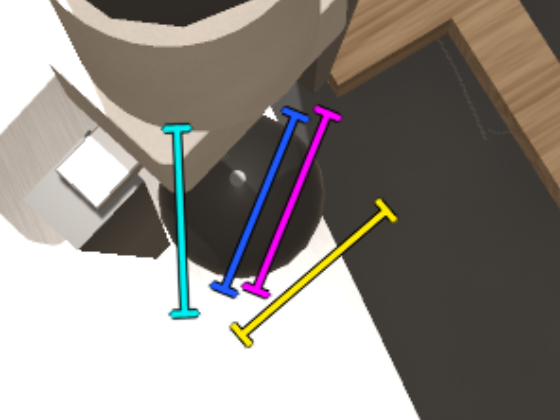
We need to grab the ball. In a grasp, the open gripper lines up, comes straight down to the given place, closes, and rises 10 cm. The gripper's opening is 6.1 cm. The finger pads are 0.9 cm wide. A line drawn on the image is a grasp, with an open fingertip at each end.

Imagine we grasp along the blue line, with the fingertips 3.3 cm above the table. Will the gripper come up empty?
No.
